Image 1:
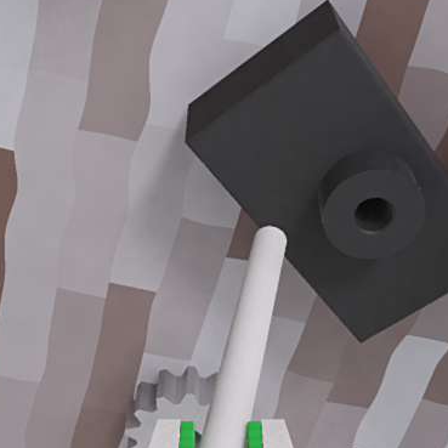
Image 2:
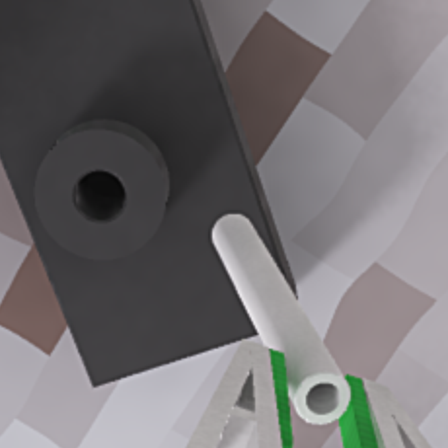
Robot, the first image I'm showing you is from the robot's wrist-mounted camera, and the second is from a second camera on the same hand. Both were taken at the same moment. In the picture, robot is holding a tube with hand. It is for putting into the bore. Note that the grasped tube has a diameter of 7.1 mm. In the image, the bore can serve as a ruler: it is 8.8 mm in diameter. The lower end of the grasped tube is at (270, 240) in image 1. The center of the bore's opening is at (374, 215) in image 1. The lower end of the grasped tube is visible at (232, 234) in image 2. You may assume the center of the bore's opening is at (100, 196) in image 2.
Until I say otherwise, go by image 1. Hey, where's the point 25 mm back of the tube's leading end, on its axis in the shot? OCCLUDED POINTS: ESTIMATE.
(254, 306)

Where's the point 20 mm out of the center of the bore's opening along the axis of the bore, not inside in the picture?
(389, 263)

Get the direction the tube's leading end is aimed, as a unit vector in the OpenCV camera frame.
[0.17, -0.54, 0.82]

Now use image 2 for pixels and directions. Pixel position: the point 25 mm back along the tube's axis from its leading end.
(259, 281)

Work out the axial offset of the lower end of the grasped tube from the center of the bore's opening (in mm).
6 mm

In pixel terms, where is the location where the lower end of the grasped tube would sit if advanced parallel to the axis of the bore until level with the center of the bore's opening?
(233, 225)

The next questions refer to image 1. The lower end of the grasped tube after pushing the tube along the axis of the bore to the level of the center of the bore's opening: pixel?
(268, 226)

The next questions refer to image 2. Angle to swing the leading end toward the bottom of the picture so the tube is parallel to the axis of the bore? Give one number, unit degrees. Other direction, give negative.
3

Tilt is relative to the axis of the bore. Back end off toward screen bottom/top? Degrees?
Toward screen bottom, 3°

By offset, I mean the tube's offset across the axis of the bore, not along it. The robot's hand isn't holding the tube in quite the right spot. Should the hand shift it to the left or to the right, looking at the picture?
It should shift it to the left.

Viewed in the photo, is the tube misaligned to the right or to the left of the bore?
Right

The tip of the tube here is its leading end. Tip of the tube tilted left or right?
Left

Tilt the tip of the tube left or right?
Right

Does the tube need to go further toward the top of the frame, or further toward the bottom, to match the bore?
Further toward the top

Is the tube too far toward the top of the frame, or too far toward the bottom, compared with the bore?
Too far toward the bottom

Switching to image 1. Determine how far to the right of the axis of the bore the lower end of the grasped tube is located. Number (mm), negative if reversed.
-24

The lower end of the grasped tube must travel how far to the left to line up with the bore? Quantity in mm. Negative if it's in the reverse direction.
-24
